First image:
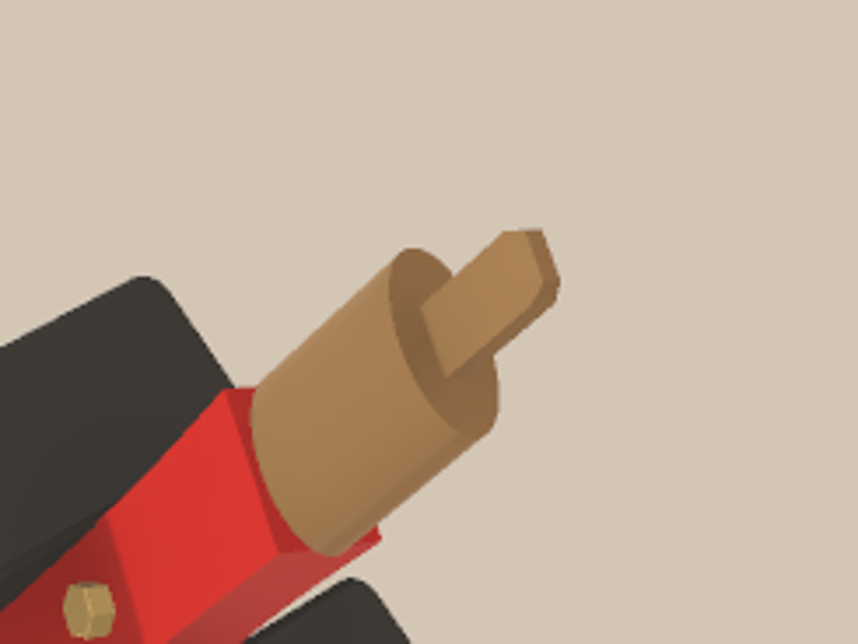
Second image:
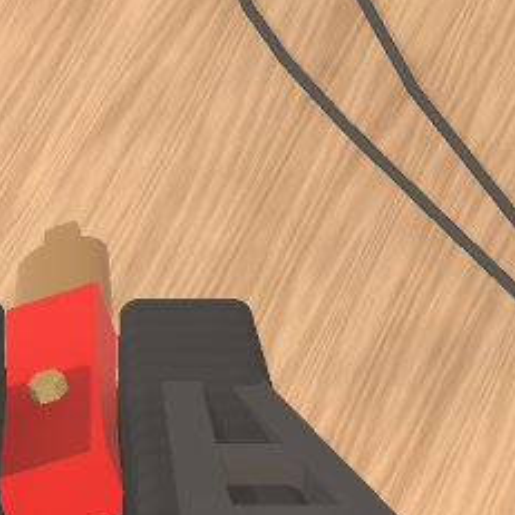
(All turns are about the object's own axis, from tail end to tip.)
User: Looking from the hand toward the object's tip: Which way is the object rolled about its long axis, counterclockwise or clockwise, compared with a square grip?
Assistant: counterclockwise
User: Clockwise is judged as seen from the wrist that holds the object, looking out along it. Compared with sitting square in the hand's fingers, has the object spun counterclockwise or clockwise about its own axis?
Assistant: counterclockwise
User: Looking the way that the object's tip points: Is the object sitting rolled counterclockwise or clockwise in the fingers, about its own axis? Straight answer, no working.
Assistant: counterclockwise
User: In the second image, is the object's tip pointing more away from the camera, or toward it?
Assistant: away
